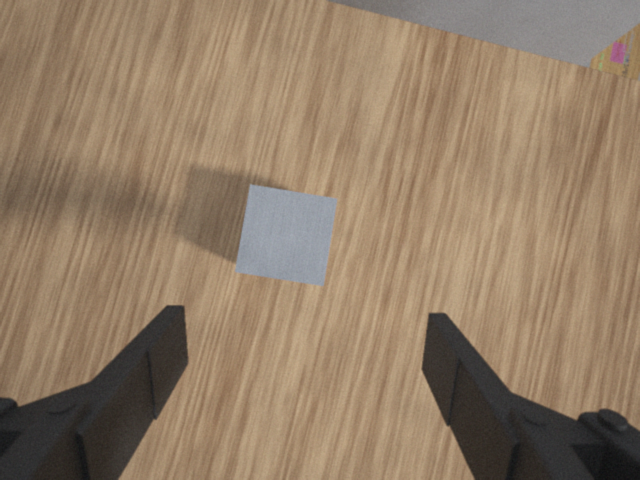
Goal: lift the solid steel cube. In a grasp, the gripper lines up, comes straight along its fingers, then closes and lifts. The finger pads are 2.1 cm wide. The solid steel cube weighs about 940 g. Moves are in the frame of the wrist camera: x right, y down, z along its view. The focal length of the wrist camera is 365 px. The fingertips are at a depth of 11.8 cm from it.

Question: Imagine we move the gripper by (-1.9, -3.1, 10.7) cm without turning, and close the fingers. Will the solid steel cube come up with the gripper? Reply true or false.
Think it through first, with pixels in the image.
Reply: Open fingertips: (219, 238) and (344, 242)
Their height above the table: 2.6 cm
Way in: clear.
The fingers overlap it by 2.8 cm from their tips.
Width at the pads: 5.2 cm
Once gripped, the pads press on it about 5° from head-on.
Weight: about 940 g
Center of mass: (289, 238)
The pads can hold that.
Answer: true

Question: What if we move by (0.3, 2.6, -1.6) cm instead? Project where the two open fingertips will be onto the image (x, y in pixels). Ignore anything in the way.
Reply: (176, 444) and (450, 450)

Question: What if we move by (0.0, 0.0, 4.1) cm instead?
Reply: (221, 310) and (397, 315)
